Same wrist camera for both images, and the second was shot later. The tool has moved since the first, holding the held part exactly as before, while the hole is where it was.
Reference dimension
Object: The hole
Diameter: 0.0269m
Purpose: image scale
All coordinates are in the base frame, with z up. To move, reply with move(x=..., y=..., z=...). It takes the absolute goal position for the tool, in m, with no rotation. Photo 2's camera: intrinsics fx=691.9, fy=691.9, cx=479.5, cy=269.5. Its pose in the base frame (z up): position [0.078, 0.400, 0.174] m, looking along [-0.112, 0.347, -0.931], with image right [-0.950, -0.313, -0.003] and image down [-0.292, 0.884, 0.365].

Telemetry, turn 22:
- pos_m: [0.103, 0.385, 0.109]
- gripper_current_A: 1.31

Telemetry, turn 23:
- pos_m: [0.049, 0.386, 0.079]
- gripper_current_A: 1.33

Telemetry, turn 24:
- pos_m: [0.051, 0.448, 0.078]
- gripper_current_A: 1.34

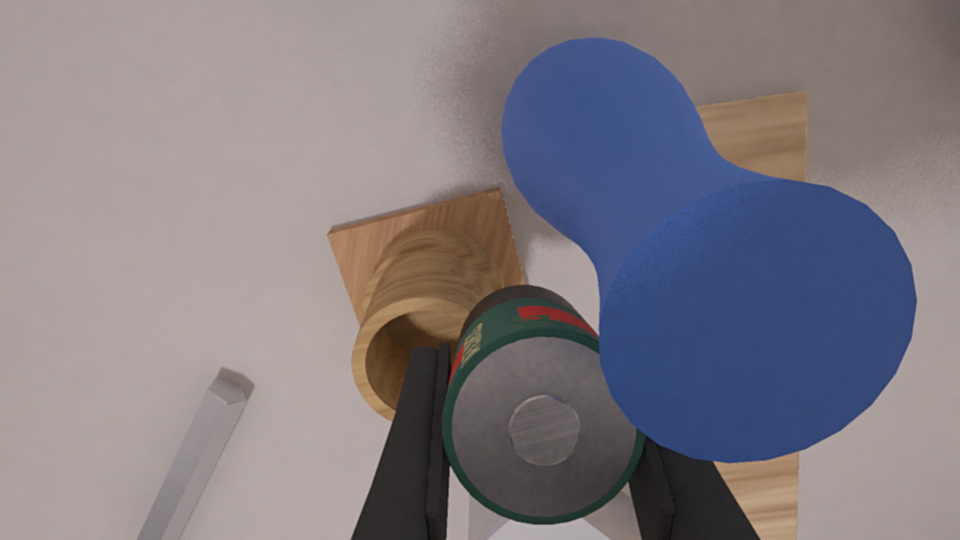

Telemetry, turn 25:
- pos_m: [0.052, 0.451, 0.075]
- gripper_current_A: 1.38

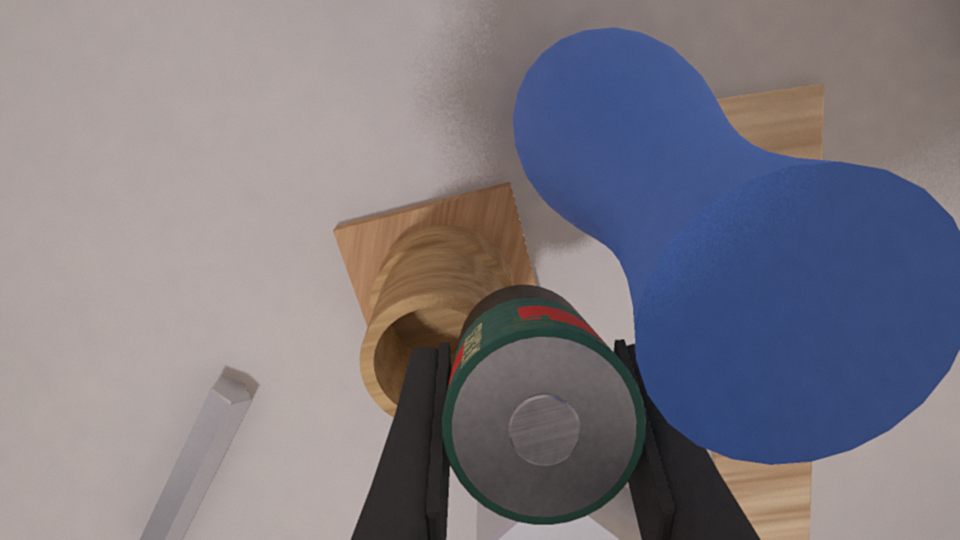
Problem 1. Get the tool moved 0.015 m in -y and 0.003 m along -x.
move(x=0.049, y=0.436, z=0.075)
